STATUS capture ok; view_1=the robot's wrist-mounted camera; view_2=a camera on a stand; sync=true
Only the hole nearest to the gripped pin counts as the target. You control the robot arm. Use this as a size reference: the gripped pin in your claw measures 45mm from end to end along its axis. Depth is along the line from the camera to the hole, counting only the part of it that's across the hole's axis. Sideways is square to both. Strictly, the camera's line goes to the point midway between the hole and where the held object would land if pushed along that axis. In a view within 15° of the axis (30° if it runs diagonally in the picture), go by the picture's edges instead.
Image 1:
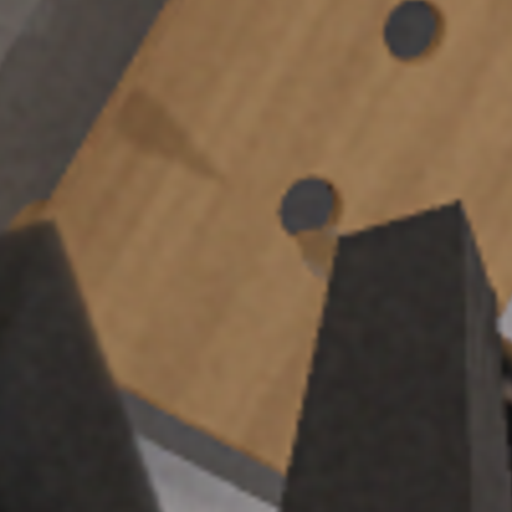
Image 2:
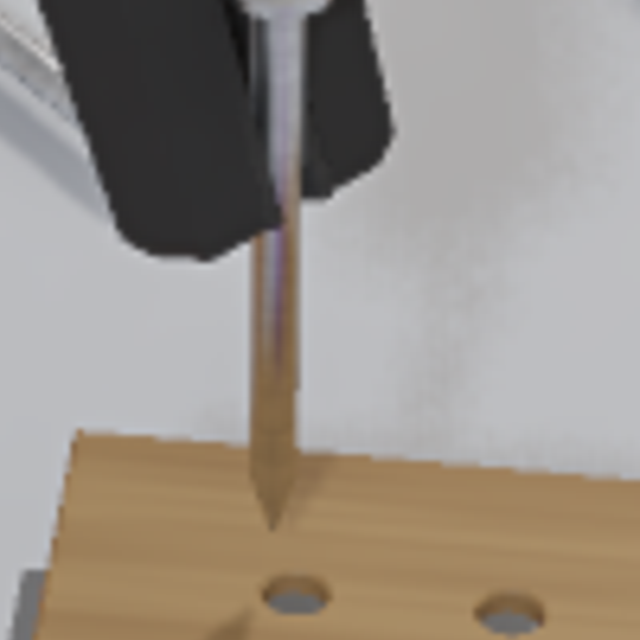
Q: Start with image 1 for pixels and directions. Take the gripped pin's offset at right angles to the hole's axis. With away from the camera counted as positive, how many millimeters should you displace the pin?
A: 2 mm

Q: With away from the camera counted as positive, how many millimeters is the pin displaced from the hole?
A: -2 mm

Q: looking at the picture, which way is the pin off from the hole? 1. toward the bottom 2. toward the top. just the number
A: 1
